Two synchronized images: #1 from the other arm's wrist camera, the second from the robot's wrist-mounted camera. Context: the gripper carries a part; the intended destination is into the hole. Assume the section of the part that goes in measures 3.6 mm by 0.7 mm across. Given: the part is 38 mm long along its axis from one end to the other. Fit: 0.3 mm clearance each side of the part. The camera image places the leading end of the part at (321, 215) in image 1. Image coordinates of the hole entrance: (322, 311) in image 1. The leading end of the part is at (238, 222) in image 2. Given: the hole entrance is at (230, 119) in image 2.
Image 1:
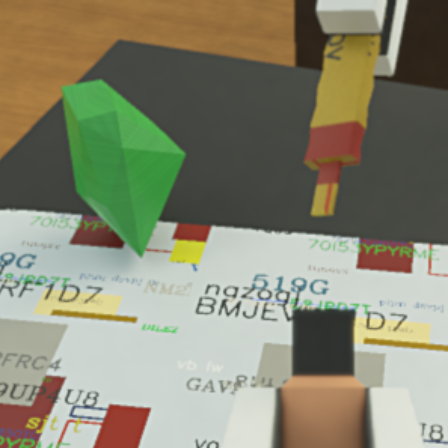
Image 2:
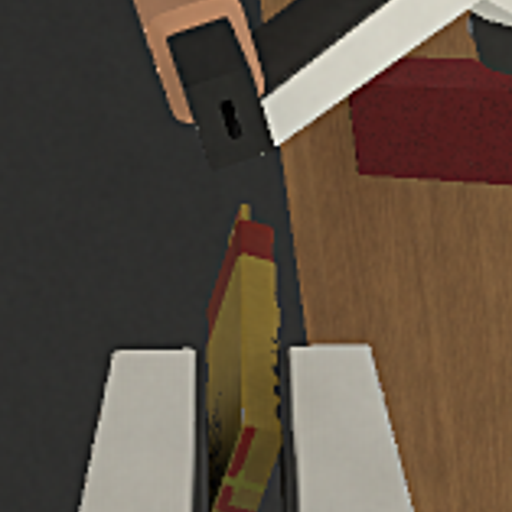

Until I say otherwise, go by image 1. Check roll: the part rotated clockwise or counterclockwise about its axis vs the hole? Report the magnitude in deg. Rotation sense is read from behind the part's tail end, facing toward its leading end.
Clockwise, 33°
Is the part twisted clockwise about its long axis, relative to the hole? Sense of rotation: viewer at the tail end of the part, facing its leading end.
Yes
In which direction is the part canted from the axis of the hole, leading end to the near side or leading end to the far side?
Near side
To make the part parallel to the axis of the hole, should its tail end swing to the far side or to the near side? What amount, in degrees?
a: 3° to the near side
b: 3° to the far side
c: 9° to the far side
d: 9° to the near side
d
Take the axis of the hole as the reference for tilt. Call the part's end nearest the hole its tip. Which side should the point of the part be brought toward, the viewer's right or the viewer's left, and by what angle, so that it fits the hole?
The viewer's right, 10°
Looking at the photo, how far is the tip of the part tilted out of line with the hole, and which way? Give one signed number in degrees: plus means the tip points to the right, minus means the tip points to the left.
-10°
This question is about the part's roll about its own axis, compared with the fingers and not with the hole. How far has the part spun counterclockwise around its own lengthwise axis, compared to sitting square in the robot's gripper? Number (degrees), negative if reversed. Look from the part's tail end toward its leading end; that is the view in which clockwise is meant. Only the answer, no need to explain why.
-18
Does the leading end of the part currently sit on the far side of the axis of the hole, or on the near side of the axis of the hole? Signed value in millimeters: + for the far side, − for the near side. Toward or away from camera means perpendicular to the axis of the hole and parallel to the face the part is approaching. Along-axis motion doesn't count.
2.5
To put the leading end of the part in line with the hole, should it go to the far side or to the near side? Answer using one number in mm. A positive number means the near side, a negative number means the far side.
2.5
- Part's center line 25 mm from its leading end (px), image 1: (348, 69)
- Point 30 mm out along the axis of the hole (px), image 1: (322, 113)
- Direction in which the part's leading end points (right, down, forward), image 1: [-0.17, 0.96, -0.23]
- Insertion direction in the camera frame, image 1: [0.00, 1.00, -0.08]
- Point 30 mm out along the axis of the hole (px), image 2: (310, 315)
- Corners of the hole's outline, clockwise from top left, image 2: (218, 102), (231, 98), (243, 136), (230, 140)
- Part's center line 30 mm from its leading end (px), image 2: (243, 417)
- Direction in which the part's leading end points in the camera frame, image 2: [-0.03, -0.49, 0.87]
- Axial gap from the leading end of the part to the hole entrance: 15.1 mm
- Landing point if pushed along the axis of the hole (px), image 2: (204, 130)
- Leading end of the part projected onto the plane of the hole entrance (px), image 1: (321, 314)
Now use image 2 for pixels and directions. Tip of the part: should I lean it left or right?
Left.
